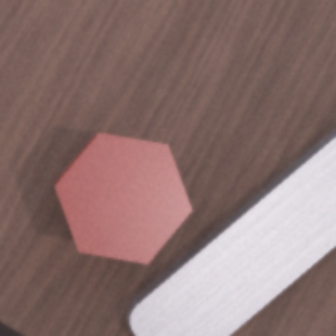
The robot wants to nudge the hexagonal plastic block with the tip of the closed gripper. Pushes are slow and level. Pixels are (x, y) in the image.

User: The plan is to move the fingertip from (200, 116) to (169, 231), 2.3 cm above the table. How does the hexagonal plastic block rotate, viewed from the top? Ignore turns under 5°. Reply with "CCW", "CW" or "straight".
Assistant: CW

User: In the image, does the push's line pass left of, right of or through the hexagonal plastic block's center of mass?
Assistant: Right of it

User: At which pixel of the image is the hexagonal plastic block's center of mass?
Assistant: (117, 195)

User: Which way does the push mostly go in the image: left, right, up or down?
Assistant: down
